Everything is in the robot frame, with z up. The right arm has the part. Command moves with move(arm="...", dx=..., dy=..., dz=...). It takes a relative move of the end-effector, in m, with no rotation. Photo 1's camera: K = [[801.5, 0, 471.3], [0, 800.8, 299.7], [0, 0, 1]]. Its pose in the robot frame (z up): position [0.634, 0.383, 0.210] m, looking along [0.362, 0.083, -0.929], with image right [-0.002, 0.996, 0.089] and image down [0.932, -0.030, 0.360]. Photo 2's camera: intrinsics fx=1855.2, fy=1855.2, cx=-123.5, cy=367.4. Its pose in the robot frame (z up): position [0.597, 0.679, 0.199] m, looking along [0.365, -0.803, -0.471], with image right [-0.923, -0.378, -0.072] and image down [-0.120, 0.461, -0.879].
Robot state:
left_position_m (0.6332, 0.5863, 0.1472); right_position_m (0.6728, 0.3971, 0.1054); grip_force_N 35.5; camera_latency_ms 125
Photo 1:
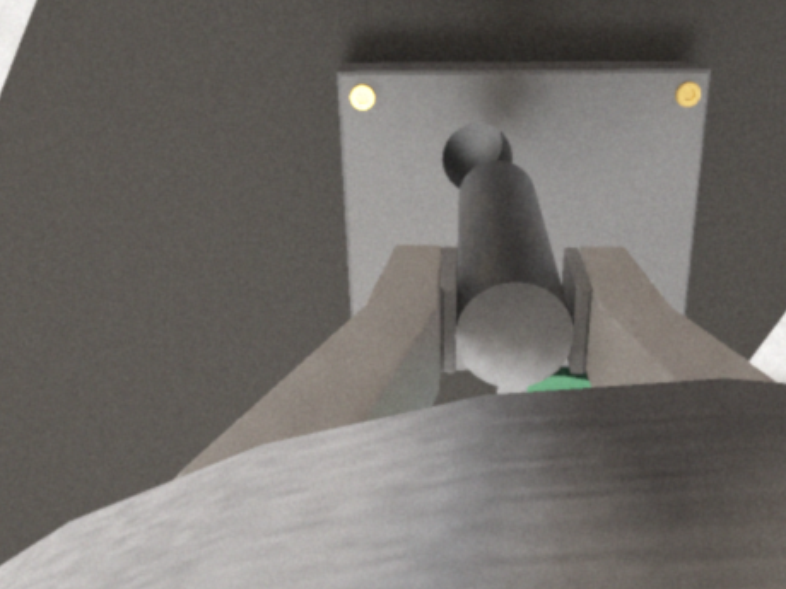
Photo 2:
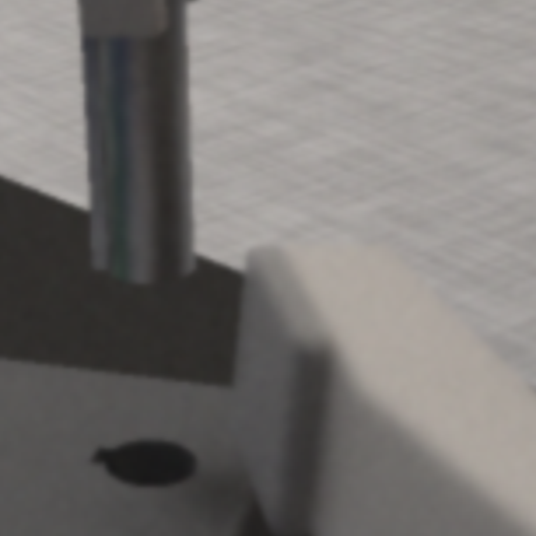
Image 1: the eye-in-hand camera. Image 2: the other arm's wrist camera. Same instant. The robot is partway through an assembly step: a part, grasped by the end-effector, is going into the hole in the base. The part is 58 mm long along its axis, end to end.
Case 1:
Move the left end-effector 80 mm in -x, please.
move(arm="left", dx=-0.0800, dy=0.0000, dz=0.0000)
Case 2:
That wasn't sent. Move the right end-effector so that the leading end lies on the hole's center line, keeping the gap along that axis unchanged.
move(arm="right", dx=0.0002, dy=0.0000, dz=0.0000)
